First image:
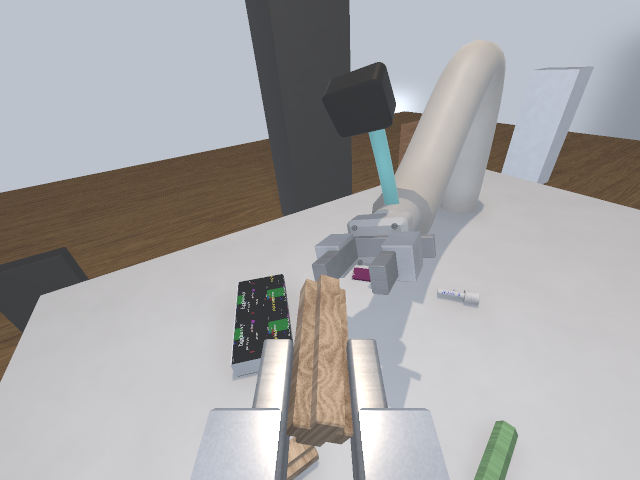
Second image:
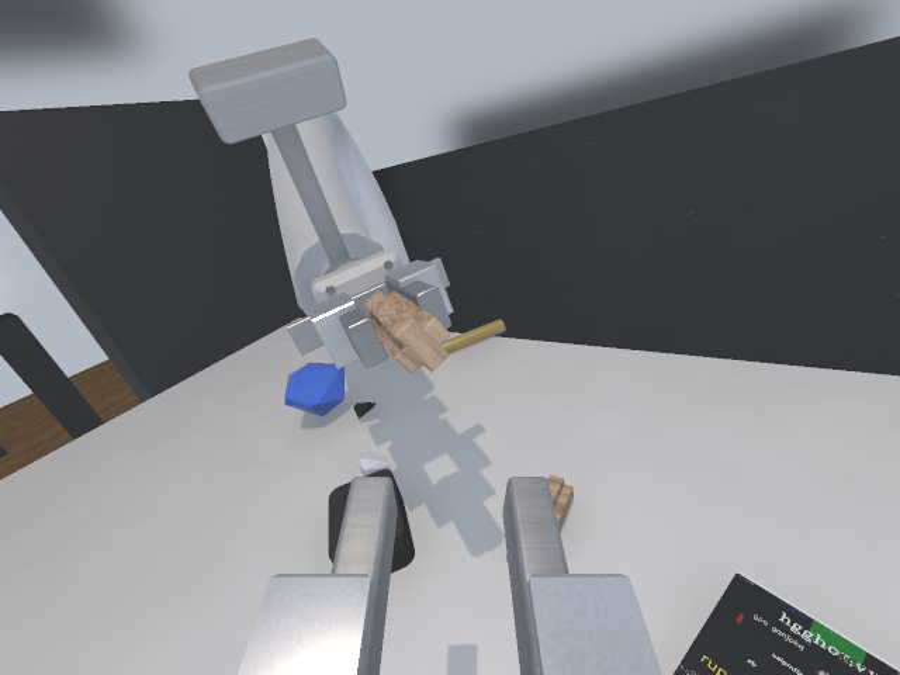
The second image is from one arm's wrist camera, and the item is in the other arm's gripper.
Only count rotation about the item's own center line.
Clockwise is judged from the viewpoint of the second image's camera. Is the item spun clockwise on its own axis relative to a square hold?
No
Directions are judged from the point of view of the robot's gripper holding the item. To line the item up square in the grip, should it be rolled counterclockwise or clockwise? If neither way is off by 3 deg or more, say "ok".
Counterclockwise
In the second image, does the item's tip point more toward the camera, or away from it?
Toward
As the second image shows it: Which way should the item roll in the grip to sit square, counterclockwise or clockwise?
Clockwise
